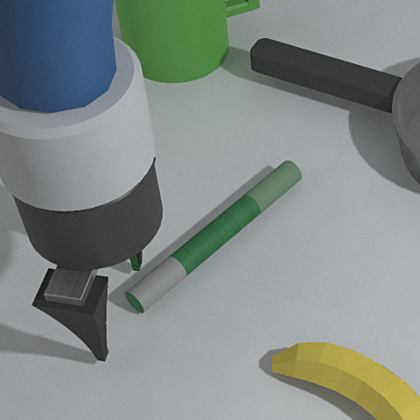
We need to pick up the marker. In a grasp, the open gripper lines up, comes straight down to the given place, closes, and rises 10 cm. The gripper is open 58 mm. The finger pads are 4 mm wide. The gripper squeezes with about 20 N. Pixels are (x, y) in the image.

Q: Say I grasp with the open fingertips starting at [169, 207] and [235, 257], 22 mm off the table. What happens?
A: The fingers miss it, and close on air.
